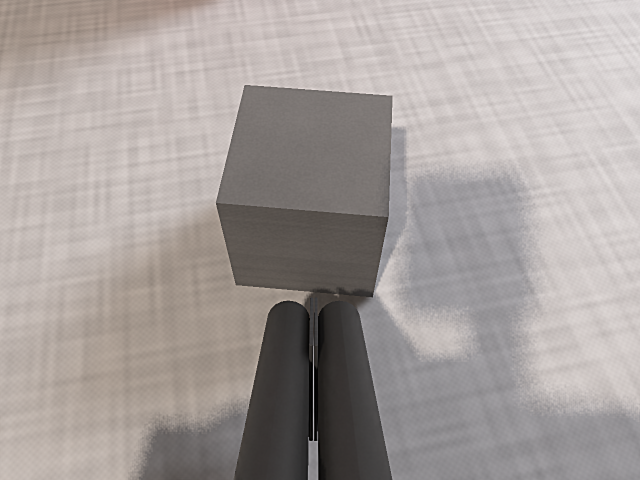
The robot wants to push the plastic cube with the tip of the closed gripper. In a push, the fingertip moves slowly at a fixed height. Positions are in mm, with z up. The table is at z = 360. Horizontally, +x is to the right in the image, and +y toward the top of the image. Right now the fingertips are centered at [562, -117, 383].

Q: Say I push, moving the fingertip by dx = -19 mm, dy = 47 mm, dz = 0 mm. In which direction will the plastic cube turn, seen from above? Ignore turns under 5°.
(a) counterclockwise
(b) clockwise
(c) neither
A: b

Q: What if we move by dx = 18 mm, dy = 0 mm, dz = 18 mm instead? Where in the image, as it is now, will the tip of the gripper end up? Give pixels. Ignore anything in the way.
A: [397, 304]
